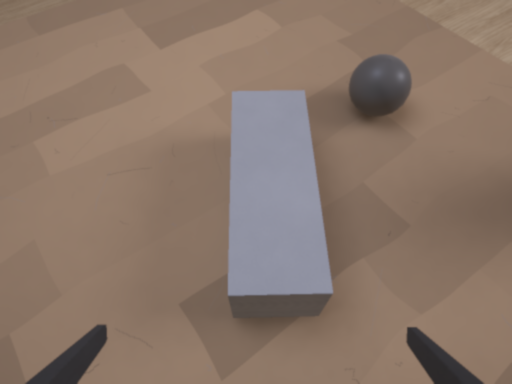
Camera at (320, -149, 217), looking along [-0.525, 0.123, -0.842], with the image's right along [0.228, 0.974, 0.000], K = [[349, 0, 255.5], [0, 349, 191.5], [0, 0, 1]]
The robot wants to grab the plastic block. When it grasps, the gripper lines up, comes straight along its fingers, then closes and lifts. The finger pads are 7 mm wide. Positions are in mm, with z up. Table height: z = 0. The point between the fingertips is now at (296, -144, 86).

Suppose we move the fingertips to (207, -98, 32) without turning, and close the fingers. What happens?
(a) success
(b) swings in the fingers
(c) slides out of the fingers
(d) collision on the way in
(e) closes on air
a

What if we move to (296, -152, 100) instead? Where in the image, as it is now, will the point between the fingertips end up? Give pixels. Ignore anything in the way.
(231, 330)

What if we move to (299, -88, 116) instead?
(442, 278)

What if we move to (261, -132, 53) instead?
(262, 266)

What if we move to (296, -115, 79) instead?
(329, 318)

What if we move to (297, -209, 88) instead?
(61, 382)

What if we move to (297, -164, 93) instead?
(197, 346)
